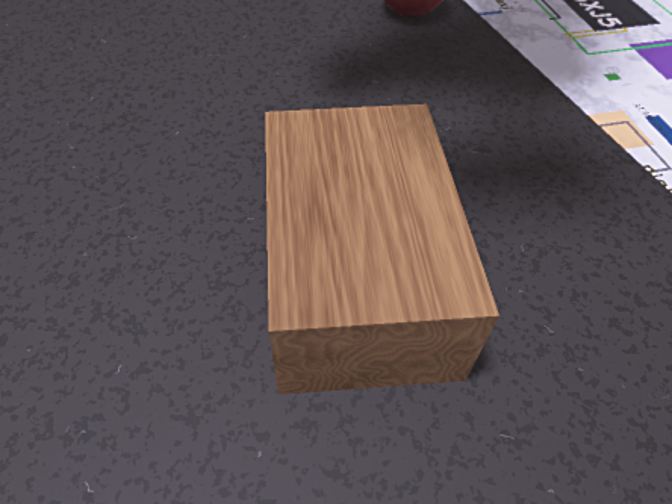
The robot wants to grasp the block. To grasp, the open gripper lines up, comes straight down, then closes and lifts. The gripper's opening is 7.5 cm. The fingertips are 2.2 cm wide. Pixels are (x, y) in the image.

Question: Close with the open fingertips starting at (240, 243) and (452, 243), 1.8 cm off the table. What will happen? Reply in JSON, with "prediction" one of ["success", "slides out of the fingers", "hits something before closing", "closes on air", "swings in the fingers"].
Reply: {"prediction": "success"}
